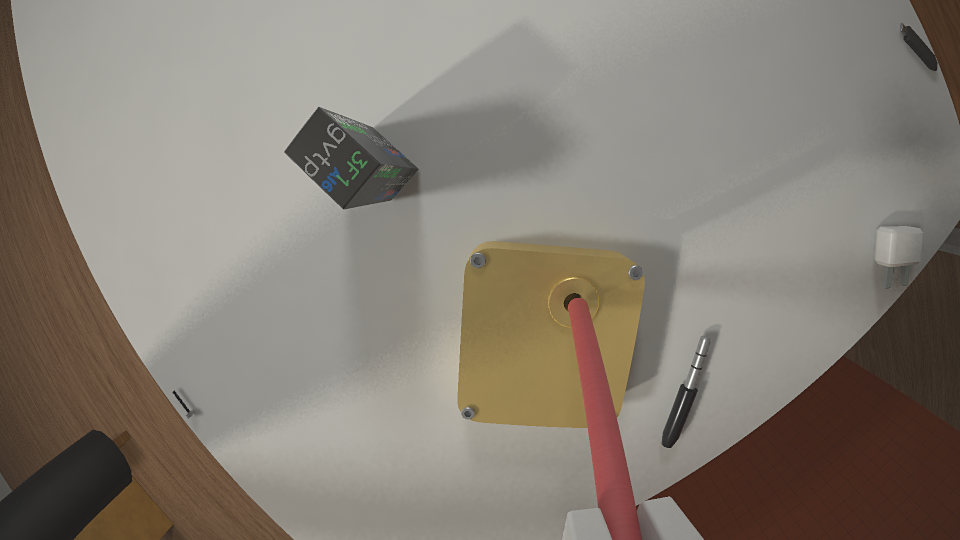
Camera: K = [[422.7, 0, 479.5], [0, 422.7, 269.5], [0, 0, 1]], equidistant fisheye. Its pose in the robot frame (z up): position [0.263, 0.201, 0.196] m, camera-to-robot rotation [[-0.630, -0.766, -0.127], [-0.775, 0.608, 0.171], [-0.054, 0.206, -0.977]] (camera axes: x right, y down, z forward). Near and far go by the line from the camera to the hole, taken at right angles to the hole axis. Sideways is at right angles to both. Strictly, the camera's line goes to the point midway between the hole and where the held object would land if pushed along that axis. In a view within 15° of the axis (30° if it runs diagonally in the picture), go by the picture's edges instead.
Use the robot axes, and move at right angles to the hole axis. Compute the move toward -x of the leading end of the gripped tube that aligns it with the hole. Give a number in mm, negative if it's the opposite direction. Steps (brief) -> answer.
Move to the right ≈ -0.7 mm, along [-0.13, -0.99, 0.00]
Move away from the viewer ≈ 0.3 mm, along [-0.99, 0.13, 0.00]
x: -0.7 × -0.13 + 0.3 × -0.99 = -0.2 mm
Answer: 0.2
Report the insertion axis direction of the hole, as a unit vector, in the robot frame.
[0.00, 0.00, -1.00]
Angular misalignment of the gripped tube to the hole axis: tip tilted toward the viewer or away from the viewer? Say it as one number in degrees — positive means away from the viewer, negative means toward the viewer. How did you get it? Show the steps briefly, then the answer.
If it were straight, the gripped tube would be seen about 20° from end-on
It's seen about 28° from end-on
Its back end leans 28 - 20 = 8° away from the viewer, so its tip points toward the viewer
Answer: -8
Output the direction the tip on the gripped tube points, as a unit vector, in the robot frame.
[0.11, -0.15, -0.98]
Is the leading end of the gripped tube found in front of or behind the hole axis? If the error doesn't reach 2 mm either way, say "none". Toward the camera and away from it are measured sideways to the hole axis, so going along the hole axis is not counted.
none
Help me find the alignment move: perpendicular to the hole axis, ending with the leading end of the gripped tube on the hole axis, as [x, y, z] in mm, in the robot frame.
[-0.2, 0.7, 0.0]
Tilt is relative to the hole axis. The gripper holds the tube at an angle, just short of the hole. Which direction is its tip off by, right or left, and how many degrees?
Right, 8 degrees
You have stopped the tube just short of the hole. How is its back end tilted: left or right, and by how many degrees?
Left, 8°
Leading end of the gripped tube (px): (578, 306)
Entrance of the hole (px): (574, 303)
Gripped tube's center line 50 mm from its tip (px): (594, 381)
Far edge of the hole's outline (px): (578, 311)
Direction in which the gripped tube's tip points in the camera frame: [0.10, -0.38, 0.92]
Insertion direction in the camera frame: [0.05, -0.21, 0.98]
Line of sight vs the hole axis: 19°
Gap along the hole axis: 7.4 mm
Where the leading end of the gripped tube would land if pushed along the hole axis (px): (575, 301)
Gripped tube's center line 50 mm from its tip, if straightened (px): (605, 355)
